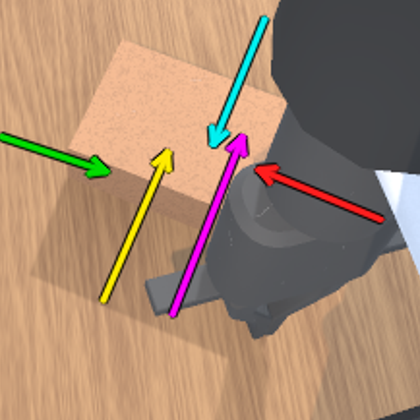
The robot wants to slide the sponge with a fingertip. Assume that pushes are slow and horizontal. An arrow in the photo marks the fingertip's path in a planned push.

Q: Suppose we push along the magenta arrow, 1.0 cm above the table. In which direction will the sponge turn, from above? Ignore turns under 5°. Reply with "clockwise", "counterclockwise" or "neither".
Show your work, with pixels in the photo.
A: The push goes from (172, 314) to (242, 137).
In the photo, it goes mostly up.
The center of mass is at (193, 145).
The push's line passes right of the center of mass.
Pushing up, right of the center of mass, turns it counterclockwise.
Answer: counterclockwise
